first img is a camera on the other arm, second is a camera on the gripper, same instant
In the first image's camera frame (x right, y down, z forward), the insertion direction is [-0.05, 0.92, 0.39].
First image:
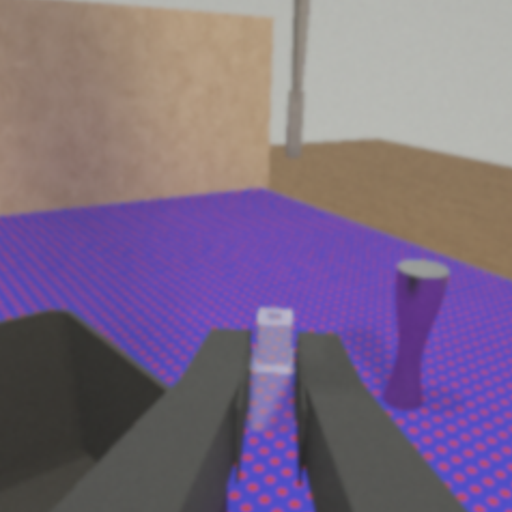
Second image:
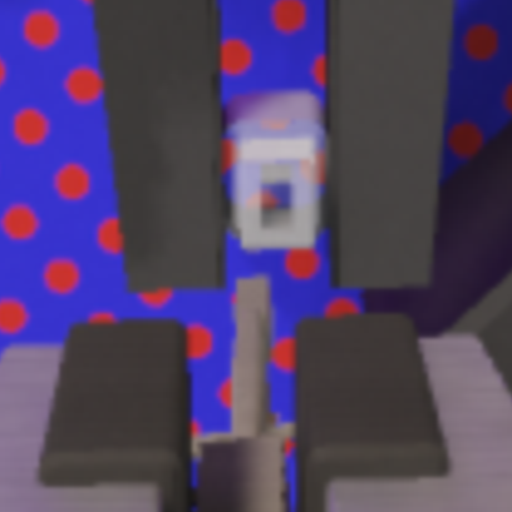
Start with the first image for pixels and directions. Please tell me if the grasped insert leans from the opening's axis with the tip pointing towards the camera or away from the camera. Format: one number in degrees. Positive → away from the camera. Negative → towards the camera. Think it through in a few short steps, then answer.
If it were straight, the grasped insert would be seen about 84° from end-on
It's seen about 84° from end-on
Its rear end leans 84 - 84 = 0°
Answer: 0

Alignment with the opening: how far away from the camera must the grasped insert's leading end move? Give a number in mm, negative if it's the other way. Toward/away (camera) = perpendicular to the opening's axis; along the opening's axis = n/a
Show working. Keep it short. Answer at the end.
The first image: tip at (292, 157), opening at (275, 315)
The second image: tip at (255, 297), opening at (277, 206)
Let g be the gap along the axis, d the offset away from the first image's camera, and s the offset to the right in the first image
s ≈ 2.0 mm
In the first image it looks 27.8 mm out along the axis: 0.93 g + 0.37 d = 27.8
In the second image it looks 6.6 mm out along the axis: 0.23 g + 0.97 d - 0.04 s = 6.6
Solving: g = 30.0 mm, d = -0.2 mm
Answer: 0.2
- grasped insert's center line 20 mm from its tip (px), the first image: (300, 29)
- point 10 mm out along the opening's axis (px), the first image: (277, 266)
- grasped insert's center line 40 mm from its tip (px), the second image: (249, 475)
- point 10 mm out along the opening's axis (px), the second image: (278, 234)
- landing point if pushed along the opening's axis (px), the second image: (254, 205)
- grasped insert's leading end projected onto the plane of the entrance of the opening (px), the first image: (285, 315)

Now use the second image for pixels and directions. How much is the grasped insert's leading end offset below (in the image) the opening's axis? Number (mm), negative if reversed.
-0.1
